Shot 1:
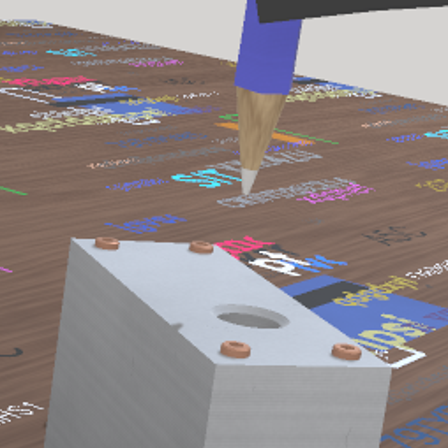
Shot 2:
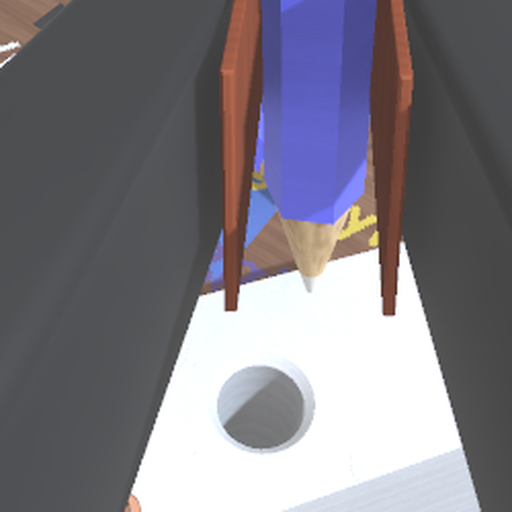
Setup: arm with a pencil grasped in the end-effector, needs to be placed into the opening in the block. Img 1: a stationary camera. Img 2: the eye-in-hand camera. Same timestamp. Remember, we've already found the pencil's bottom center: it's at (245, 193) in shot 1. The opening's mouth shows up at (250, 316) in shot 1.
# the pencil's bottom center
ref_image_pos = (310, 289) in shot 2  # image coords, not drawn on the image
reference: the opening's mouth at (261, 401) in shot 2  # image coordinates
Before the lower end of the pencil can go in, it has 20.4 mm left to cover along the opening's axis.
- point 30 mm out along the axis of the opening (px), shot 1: (275, 145)
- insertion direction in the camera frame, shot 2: [-0.14, 0.73, 0.67]
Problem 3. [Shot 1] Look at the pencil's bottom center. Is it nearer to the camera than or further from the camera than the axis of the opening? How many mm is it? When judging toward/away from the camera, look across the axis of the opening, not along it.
3 mm further
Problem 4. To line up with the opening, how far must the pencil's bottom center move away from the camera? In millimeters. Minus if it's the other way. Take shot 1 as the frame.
-3
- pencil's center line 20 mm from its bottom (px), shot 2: (313, 181)
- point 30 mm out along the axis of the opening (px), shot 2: (290, 265)
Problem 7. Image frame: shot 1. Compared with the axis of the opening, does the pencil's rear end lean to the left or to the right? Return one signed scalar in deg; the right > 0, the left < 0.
1
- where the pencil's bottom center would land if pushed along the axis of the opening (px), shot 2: (289, 376)
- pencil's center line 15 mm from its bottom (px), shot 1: (259, 110)
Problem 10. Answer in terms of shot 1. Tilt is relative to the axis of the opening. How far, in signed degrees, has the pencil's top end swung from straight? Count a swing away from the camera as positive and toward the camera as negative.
-7°
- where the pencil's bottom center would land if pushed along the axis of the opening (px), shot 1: (228, 307)
